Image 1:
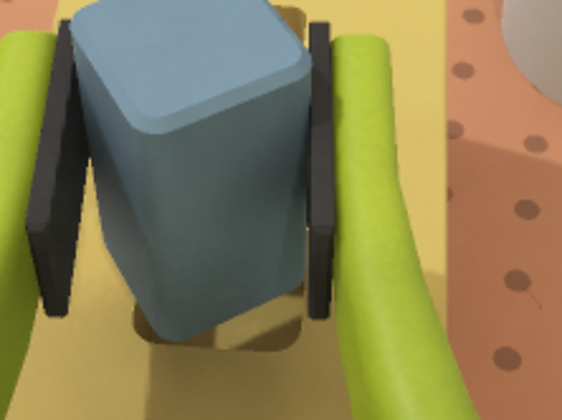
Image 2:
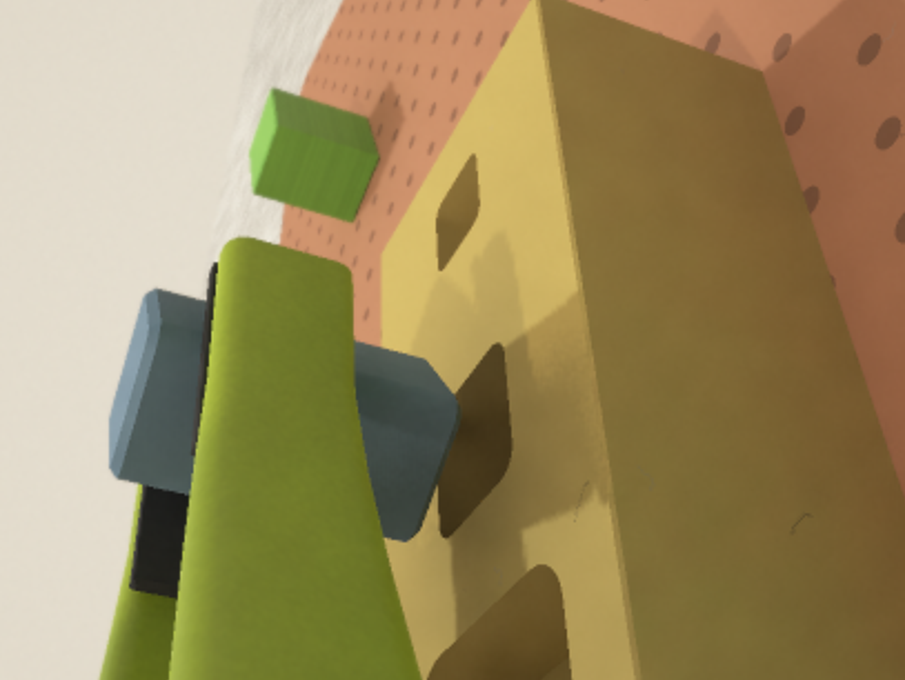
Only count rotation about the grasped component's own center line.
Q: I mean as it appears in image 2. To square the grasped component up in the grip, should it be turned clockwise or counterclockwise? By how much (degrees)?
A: 30 deg clockwise
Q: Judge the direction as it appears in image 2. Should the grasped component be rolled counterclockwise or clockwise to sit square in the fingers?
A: Clockwise
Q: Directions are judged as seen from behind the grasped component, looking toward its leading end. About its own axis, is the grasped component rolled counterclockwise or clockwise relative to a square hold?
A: Counterclockwise
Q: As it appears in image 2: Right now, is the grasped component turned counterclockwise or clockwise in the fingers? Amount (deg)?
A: 30 deg counterclockwise
